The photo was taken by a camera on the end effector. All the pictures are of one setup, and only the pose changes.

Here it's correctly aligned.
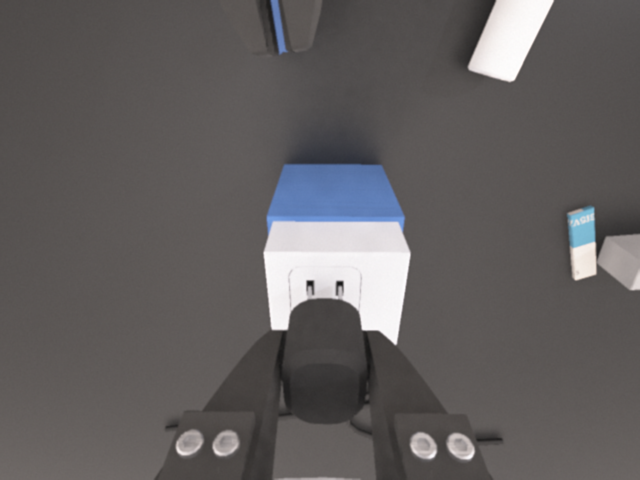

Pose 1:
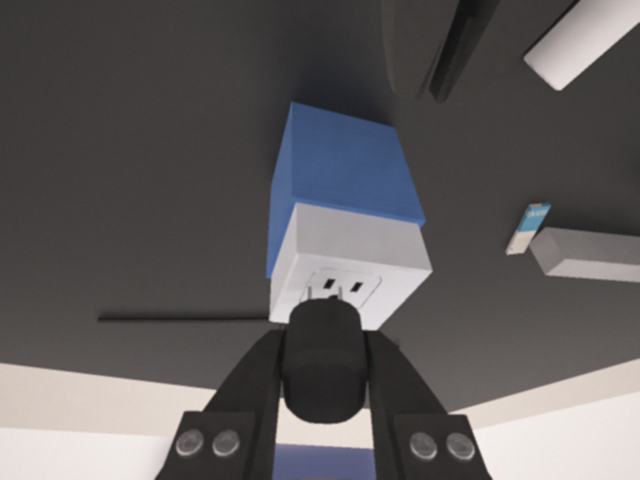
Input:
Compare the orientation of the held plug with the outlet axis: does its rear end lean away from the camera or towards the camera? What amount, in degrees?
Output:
Towards, 20.7°
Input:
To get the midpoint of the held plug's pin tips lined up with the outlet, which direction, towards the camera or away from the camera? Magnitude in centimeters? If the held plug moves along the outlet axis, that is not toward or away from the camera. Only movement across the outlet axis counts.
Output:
Away, 0.25 cm
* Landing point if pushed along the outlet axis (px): (324, 289)
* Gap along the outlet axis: 0.56 cm
